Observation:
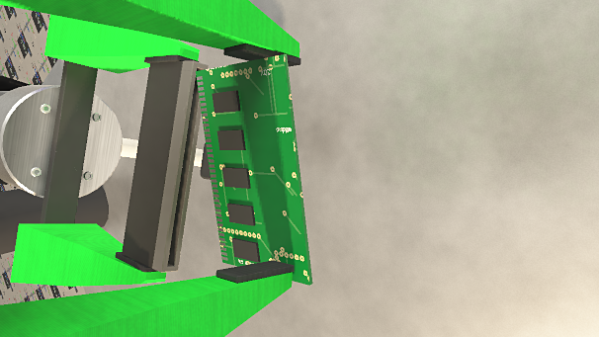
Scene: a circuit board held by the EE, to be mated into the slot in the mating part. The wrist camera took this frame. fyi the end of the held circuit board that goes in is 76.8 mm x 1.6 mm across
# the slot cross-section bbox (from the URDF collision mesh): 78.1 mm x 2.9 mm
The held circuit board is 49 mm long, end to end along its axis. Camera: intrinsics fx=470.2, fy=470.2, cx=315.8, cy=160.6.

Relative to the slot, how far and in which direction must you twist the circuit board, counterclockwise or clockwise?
Twist it 16° clockwise.
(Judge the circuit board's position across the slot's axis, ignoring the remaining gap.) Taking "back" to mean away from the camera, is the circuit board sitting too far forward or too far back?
too far back
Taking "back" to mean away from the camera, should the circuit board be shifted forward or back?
forward
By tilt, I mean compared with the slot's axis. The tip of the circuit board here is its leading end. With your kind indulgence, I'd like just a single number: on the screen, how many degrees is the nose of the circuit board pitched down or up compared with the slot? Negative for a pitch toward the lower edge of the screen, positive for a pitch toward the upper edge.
-5°
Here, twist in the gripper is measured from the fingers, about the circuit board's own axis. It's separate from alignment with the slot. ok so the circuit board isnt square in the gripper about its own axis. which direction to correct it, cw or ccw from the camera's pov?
cw
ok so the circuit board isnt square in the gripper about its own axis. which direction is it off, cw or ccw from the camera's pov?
ccw
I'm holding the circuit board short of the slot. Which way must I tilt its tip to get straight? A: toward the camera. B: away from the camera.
A
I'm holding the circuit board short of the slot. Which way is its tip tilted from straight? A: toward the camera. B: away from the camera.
B
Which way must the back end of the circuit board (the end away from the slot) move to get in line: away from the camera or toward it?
Away from the camera
